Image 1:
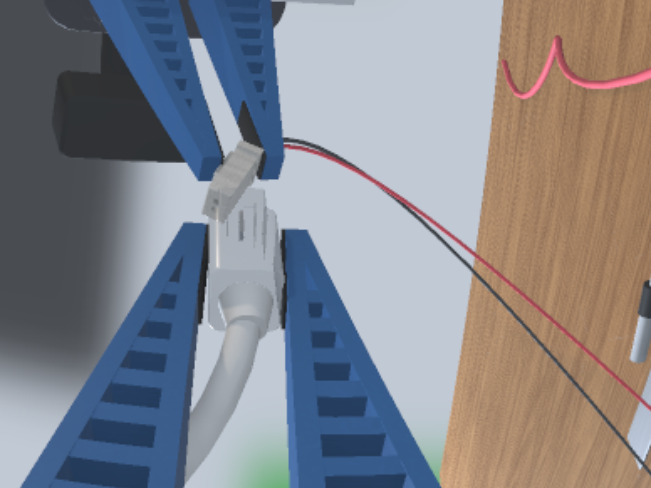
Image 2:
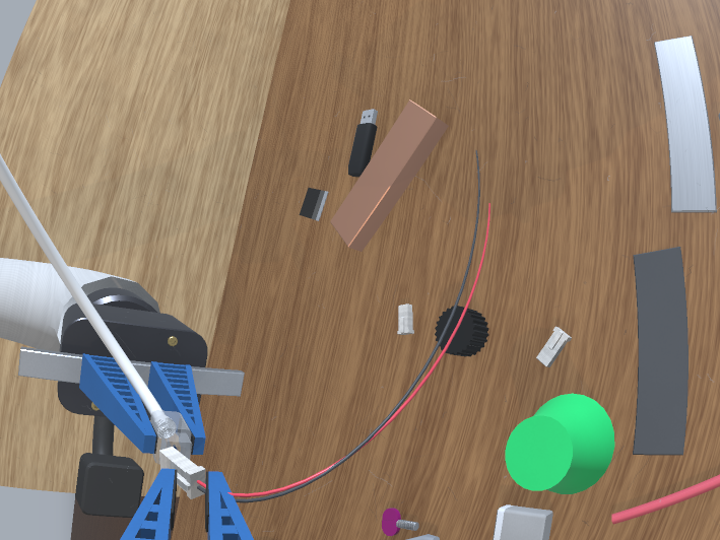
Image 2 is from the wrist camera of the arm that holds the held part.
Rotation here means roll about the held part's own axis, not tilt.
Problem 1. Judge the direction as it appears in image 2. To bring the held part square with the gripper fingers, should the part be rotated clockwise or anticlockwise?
Clockwise
